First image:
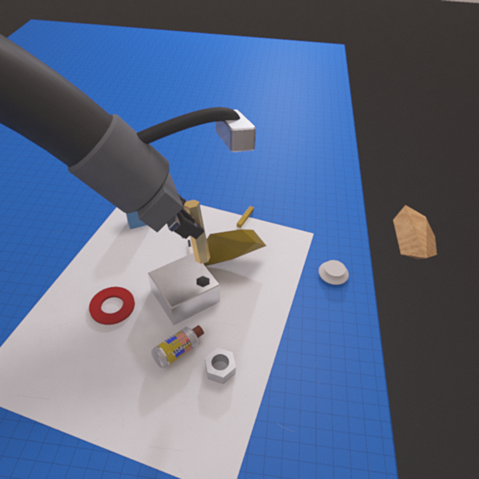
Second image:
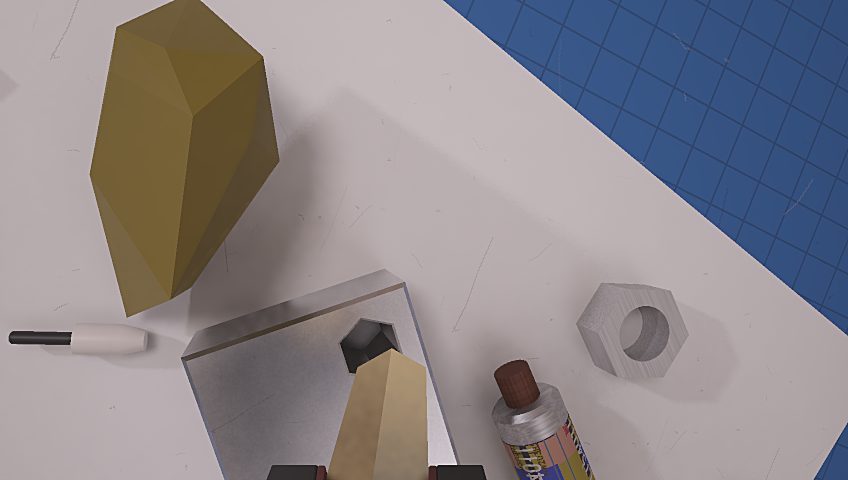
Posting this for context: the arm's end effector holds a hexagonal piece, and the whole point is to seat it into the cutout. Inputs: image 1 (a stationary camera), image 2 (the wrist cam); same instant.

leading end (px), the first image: (202, 259)
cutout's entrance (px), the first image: (203, 281)
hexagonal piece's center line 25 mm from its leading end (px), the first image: (199, 242)
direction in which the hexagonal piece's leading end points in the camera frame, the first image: [0.12, 0.82, 0.56]
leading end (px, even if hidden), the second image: (392, 385)
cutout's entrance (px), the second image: (370, 349)
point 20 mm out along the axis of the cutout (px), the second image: (382, 367)
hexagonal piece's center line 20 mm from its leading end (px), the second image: (387, 424)
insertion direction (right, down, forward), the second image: [-0.23, -0.06, 0.97]
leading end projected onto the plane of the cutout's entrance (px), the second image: (367, 345)
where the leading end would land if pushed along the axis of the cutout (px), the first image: (203, 280)

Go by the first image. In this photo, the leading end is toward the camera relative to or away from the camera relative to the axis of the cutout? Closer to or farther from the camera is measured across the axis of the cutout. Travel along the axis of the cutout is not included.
away

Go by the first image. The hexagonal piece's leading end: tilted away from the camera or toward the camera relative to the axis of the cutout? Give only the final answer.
toward

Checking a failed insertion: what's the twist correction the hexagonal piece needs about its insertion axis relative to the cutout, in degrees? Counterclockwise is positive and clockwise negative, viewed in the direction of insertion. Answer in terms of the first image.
16°

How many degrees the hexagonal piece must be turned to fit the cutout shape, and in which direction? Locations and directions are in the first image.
16° counterclockwise

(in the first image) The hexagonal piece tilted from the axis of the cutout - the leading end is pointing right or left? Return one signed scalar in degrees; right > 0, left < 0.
7

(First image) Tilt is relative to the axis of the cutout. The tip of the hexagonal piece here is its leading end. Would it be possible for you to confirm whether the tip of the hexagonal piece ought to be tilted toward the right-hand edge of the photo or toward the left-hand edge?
It ought to be tilted toward the left-hand edge.

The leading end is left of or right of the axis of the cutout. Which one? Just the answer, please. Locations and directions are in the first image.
right

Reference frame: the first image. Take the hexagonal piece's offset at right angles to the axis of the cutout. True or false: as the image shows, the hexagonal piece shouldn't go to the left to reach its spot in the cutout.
False
